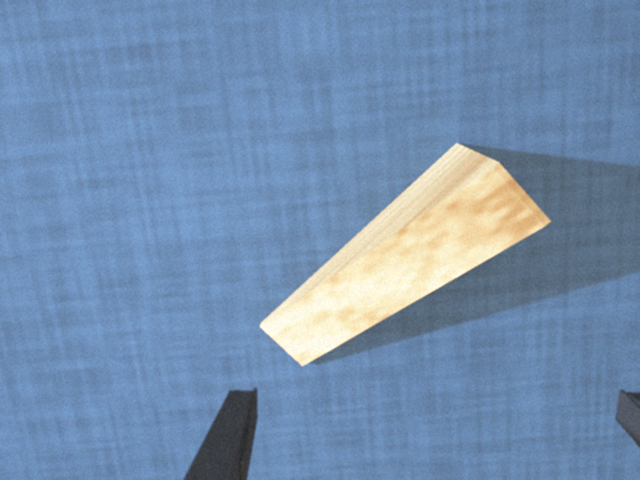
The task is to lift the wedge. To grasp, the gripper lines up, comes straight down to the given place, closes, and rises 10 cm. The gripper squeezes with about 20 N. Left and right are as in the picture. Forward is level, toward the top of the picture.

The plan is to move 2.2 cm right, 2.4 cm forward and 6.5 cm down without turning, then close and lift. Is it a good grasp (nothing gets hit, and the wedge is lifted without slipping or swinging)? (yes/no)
yes

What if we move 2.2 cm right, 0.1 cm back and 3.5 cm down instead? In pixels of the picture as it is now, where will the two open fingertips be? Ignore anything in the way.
(351, 337) and (632, 339)

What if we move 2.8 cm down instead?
(267, 345) and (563, 346)

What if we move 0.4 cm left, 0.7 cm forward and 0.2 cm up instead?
(233, 378) and (605, 380)
